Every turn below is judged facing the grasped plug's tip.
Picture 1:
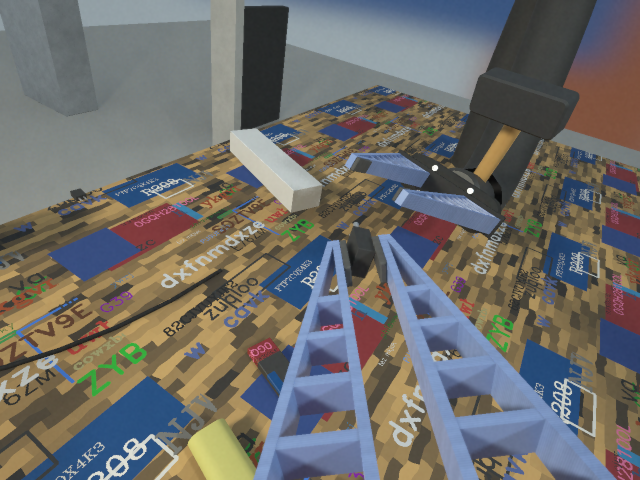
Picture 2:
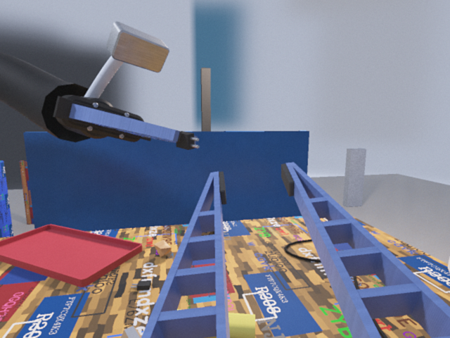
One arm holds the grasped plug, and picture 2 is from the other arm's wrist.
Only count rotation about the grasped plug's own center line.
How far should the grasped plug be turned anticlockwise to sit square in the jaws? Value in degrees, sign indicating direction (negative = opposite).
-22.2
